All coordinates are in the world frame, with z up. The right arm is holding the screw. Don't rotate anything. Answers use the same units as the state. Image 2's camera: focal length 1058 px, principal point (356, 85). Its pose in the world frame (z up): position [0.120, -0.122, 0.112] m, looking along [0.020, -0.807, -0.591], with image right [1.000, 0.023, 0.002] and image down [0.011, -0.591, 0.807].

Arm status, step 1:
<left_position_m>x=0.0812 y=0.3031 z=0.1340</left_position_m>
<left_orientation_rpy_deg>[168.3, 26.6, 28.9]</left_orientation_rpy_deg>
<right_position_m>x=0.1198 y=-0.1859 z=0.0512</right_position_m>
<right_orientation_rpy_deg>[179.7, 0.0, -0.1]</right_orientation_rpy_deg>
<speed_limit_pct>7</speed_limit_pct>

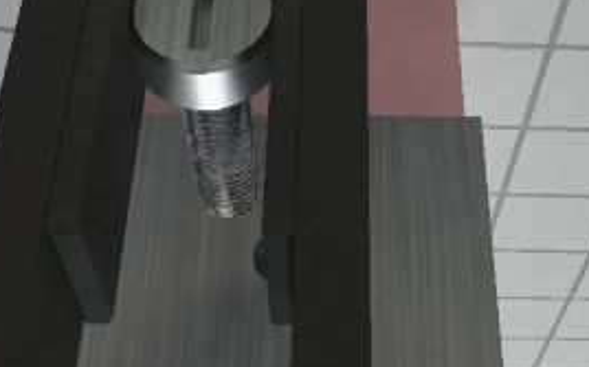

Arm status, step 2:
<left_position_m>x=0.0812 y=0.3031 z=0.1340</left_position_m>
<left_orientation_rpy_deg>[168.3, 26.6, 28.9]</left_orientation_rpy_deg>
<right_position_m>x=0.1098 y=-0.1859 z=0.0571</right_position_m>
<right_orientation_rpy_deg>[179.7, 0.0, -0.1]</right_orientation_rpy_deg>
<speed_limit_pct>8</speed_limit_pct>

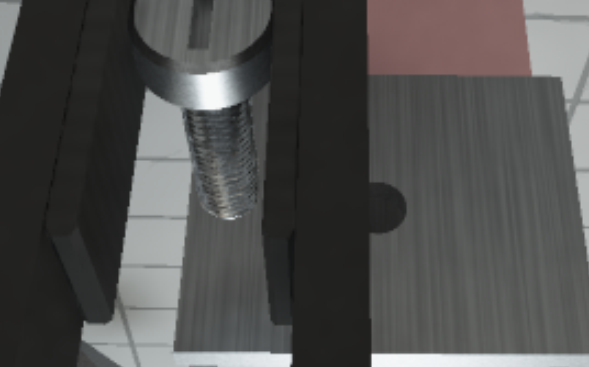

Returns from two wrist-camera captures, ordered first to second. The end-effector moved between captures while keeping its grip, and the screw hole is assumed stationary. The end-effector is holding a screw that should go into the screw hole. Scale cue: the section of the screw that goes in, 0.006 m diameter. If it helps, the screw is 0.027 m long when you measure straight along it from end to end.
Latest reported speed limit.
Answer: 8%
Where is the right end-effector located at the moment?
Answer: x=0.1098 y=-0.1859 z=0.0571
